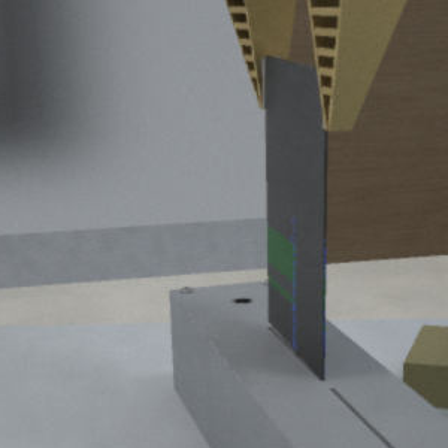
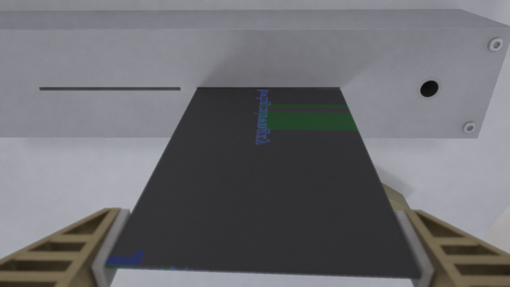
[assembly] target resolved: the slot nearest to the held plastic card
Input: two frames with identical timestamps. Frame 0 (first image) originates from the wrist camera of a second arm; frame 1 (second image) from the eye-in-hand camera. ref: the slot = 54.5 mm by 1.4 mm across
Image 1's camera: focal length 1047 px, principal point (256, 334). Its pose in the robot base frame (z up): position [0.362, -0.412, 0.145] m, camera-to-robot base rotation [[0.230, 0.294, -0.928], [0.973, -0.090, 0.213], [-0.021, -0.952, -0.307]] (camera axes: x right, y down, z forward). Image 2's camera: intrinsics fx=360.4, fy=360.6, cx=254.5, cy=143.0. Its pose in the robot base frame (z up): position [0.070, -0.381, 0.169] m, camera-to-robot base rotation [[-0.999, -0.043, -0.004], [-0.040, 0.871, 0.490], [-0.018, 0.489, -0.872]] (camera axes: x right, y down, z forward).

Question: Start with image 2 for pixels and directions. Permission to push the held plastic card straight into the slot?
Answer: Yes. It's lined up and straight, so push it straight in.
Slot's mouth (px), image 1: (294, 351)
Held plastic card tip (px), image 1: (294, 348)
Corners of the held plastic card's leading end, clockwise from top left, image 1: (269, 323), (271, 323), (323, 378), (320, 378)
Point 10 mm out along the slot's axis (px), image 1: (294, 321)
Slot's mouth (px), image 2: (268, 88)
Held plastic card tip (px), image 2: (268, 89)
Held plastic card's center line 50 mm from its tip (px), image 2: (264, 160)
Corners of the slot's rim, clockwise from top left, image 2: (199, 87), (337, 87), (337, 90), (199, 90)
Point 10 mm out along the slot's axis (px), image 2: (268, 98)
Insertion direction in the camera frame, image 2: [0.02, -0.49, 0.87]
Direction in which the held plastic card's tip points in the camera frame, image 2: [0.05, -0.49, 0.87]
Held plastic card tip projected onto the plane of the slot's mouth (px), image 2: (268, 88)
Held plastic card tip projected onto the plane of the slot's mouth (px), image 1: (294, 351)
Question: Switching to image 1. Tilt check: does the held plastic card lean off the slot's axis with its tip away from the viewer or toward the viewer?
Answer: Away
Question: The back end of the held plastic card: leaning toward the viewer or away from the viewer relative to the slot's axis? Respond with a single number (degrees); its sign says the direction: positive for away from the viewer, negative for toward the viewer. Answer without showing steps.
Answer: -2
